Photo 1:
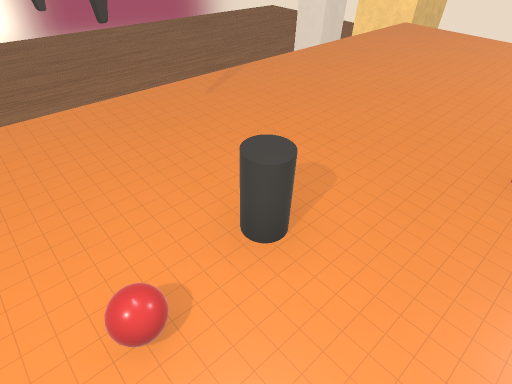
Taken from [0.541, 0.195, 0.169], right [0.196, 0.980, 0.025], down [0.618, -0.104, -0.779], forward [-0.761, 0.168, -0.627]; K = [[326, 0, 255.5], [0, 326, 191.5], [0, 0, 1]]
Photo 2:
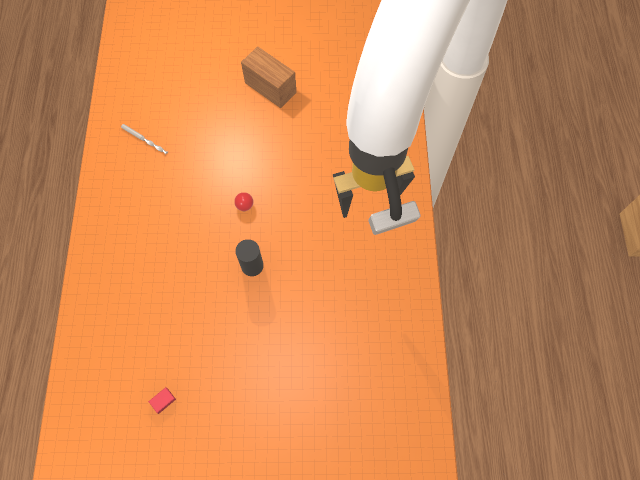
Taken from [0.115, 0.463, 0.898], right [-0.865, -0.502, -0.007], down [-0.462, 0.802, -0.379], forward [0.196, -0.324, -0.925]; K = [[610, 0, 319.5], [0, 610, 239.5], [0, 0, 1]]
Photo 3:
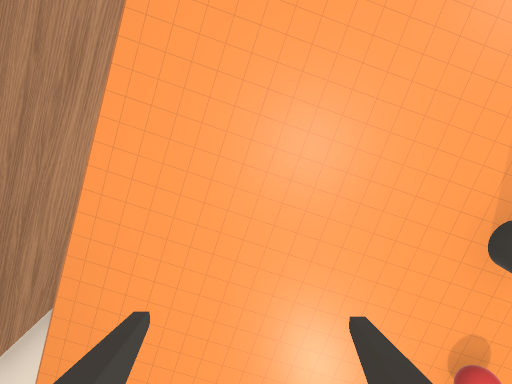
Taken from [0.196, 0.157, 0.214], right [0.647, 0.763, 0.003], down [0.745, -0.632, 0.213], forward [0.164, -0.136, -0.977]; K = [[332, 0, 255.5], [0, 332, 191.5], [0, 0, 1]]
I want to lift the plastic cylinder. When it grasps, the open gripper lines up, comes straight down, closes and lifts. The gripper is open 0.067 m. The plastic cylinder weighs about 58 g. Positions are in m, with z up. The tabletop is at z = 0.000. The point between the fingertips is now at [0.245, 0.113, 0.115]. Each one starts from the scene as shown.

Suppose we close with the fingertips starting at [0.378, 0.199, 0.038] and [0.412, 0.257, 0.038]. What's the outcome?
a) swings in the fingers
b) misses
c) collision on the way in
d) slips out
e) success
d

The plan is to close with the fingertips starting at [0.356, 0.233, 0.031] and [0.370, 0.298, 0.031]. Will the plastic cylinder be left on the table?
Yes

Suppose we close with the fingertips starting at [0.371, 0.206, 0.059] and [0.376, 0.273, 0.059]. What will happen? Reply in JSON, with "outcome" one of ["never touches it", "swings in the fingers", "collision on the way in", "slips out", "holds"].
{"outcome": "holds"}

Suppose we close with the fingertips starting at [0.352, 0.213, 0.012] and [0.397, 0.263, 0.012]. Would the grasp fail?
No.

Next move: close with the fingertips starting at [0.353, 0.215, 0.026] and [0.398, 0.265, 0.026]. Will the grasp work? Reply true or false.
true

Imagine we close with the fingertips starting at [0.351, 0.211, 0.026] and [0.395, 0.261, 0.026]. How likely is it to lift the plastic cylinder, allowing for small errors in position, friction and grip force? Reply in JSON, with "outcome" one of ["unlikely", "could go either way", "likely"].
{"outcome": "likely"}

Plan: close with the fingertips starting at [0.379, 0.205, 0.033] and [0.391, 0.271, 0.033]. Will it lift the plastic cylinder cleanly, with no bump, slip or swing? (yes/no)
yes

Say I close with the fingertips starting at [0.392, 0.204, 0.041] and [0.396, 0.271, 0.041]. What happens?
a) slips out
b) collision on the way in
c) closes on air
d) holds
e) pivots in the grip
a

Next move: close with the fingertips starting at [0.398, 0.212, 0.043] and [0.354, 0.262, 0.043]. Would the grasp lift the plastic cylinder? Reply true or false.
true
